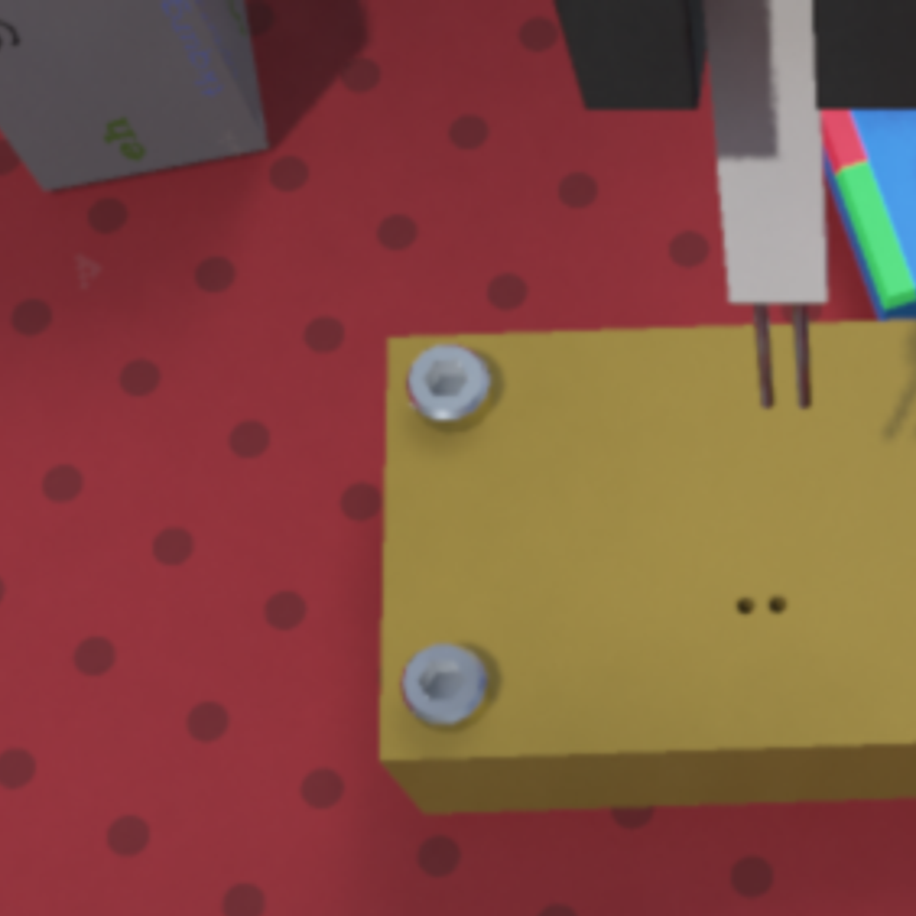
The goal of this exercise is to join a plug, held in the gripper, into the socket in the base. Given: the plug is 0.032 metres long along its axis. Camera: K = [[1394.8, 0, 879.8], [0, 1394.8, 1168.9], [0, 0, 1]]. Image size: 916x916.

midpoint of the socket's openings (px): [761, 604]
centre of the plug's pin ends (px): [786, 404]
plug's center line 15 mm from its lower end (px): [771, 156]
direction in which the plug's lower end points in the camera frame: [0.00, 0.51, 0.86]
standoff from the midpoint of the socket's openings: 17.3 mm
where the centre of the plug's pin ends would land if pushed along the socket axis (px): [802, 551]
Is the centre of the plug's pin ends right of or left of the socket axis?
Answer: right
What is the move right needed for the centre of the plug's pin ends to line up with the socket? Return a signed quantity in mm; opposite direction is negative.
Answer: -3.8
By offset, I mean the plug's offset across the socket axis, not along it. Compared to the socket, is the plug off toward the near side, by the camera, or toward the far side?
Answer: Toward the far side, 4.1 mm.
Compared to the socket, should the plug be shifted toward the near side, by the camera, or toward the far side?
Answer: Toward the near side, 4.1 mm.
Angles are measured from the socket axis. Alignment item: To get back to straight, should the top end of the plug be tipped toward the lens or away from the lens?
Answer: The top end should be tipped 21.9° toward the lens.
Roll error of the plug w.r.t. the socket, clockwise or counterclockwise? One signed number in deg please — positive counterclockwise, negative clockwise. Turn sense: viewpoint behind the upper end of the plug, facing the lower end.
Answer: -1.7
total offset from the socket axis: 5.6 mm
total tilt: 22.1 deg
